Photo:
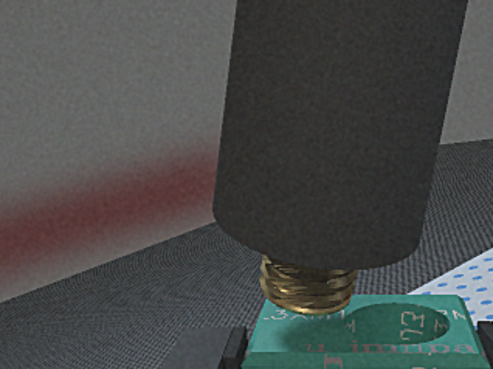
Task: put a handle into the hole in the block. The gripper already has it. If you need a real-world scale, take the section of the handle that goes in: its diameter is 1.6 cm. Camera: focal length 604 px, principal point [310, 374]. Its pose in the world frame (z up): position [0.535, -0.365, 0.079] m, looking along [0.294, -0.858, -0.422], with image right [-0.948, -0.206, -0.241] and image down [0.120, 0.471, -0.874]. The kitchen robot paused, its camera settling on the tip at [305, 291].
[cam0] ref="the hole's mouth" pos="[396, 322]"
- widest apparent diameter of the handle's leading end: 86 px
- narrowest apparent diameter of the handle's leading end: 45 px
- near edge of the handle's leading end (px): [301, 314]
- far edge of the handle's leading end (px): [309, 270]
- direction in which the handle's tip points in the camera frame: [-0.14, 0.77, 0.62]
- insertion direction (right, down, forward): [0.03, 0.88, 0.47]
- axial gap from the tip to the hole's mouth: 4 mm
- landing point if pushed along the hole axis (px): [306, 312]
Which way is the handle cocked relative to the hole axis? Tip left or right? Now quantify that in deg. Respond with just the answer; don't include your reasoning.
left, 10.5°
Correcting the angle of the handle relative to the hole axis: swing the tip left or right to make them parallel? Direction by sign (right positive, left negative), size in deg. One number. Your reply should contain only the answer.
+10.5
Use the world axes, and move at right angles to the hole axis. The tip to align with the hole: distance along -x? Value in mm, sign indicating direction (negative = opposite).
+15
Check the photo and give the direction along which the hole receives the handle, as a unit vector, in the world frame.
[0.21, 0.00, -0.98]
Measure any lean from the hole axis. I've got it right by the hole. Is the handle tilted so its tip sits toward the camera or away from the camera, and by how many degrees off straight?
Tip away from the camera, 10.1°
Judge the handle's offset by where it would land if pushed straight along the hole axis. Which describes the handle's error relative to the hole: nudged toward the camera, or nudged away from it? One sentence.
It's nudged away from the camera.
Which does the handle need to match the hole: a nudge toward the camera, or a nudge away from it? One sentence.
It needs a nudge toward the camera.
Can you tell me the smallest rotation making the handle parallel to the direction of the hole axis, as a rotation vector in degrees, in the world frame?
[8, 12, 2]
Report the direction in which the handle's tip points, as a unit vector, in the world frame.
[0.41, -0.14, -0.90]
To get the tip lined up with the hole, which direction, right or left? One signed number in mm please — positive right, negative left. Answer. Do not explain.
+15
